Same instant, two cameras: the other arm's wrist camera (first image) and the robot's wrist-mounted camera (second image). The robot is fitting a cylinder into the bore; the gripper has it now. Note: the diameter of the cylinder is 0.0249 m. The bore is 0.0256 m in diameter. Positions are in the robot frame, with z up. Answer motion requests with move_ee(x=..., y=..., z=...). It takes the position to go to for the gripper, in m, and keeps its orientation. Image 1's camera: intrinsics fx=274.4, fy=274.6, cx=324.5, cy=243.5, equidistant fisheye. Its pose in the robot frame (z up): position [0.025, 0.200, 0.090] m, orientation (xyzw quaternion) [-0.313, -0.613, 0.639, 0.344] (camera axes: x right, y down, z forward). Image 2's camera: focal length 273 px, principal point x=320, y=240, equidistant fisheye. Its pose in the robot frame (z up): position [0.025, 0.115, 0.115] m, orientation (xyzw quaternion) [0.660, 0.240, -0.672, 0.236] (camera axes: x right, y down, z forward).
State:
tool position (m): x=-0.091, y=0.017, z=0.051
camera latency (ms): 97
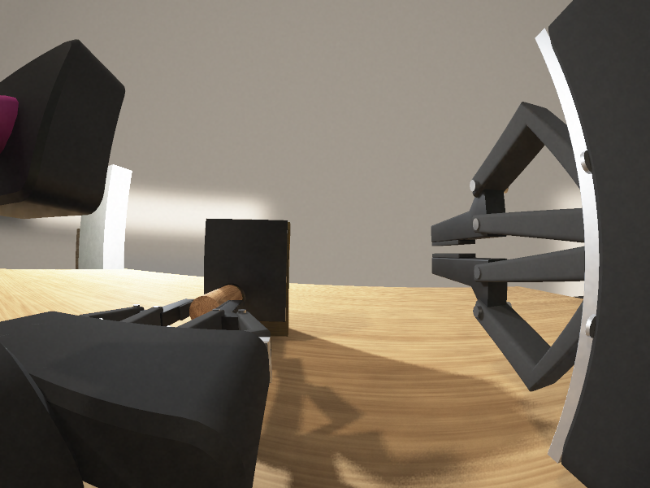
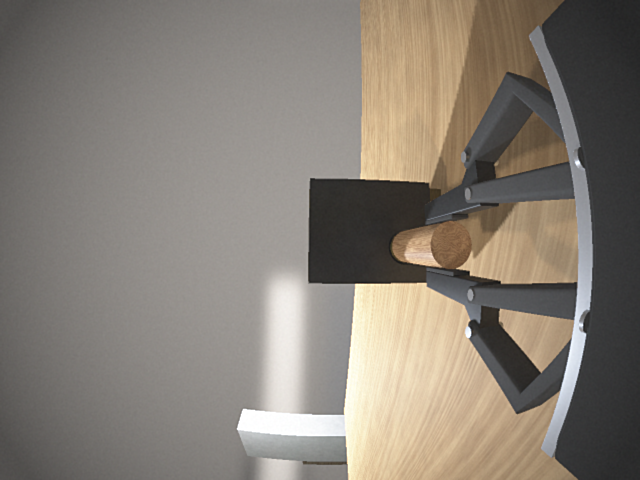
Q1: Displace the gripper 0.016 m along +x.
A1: move_ee(x=-0.075, y=0.017, z=0.051)
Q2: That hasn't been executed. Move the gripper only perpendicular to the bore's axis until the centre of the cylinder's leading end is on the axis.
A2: move_ee(x=-0.091, y=0.017, z=0.050)
